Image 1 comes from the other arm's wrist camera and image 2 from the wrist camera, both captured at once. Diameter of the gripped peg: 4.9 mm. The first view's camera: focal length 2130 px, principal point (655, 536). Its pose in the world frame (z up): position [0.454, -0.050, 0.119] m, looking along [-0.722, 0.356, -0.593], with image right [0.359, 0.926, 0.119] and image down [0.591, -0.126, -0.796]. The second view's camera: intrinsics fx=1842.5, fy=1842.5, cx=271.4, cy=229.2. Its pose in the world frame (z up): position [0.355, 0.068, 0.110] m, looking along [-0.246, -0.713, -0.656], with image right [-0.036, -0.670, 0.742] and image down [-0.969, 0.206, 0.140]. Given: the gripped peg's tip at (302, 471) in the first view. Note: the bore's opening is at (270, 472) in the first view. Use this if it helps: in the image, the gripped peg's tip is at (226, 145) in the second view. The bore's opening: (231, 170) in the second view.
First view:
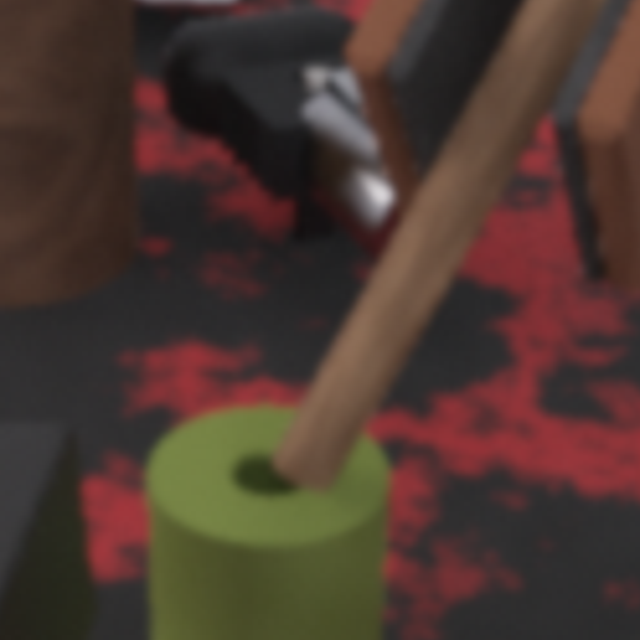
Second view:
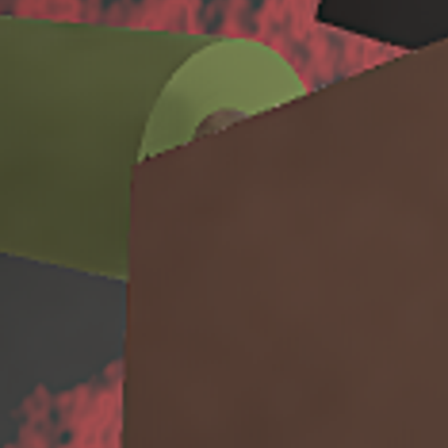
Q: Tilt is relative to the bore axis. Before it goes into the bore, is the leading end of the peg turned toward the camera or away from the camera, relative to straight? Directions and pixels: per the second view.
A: away

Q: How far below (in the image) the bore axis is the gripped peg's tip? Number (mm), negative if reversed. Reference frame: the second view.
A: -1.6

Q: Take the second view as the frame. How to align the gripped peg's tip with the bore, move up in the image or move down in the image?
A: down

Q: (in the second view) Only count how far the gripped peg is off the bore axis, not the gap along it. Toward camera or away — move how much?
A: 2.4 mm away from the camera.

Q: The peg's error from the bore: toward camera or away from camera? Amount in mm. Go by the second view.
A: Toward camera, 2.4 mm.

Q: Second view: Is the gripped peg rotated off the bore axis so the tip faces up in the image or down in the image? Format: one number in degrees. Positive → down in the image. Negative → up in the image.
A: -7

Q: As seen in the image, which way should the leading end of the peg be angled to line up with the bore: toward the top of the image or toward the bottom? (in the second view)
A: bottom
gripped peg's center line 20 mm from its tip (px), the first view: (431, 244)
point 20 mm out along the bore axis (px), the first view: (273, 233)
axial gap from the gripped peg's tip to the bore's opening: 1.4 mm
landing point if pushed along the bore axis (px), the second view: (211, 142)
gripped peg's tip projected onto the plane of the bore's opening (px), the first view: (302, 486)
